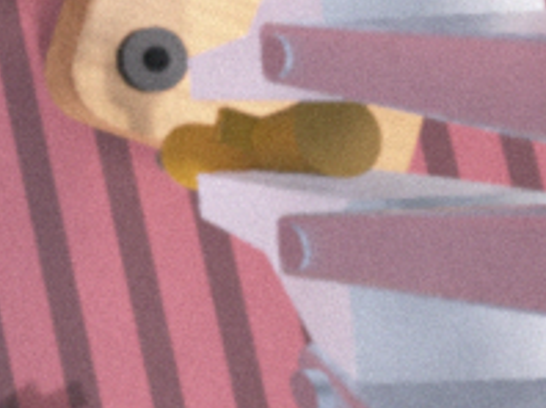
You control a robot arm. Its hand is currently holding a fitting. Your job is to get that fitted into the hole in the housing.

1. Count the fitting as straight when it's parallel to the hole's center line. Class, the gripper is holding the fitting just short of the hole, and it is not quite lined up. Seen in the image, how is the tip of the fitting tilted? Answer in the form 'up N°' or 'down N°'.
down 9°
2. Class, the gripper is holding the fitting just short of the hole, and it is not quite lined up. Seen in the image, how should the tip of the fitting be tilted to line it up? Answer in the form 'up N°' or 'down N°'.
up 9°
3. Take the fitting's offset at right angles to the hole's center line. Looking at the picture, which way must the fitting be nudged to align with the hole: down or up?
Up
